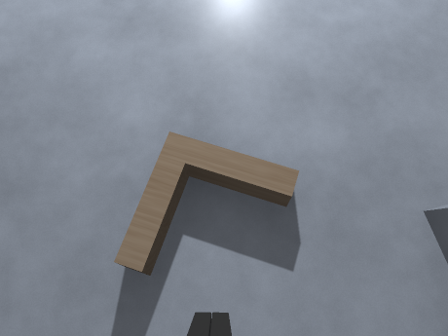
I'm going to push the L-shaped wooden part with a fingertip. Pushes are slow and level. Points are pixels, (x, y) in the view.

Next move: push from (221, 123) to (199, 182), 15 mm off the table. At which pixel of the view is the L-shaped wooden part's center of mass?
(196, 189)

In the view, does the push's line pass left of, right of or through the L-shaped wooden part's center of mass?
Through it

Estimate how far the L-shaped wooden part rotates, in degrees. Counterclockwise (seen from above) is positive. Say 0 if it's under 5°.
0
